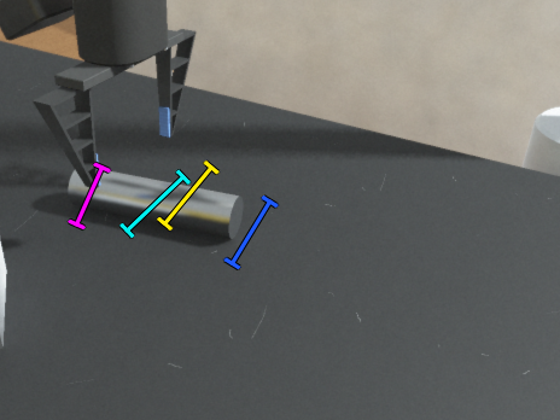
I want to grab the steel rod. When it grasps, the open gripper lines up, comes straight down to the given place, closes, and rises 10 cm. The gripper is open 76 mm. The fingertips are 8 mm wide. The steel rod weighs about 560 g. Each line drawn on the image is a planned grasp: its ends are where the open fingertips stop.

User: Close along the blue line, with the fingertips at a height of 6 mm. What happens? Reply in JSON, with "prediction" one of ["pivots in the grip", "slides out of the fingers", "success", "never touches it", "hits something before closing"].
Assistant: {"prediction": "never touches it"}
